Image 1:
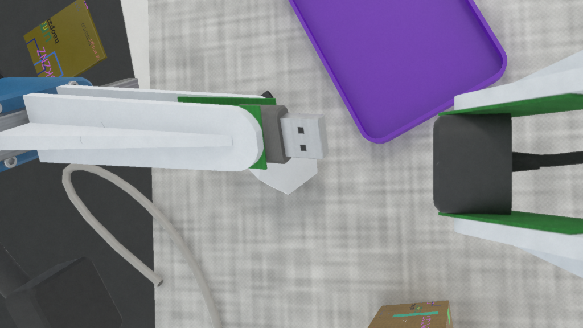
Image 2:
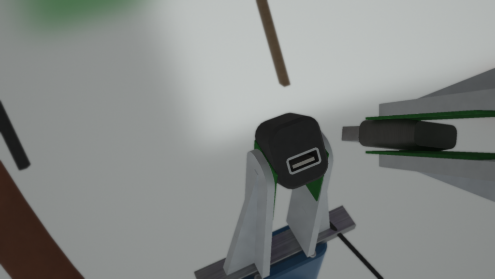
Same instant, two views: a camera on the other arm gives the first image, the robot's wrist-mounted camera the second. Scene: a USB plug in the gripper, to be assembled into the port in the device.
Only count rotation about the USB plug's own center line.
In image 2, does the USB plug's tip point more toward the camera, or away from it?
Away
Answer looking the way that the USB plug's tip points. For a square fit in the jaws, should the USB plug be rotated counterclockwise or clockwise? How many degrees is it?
Counterclockwise, 6°
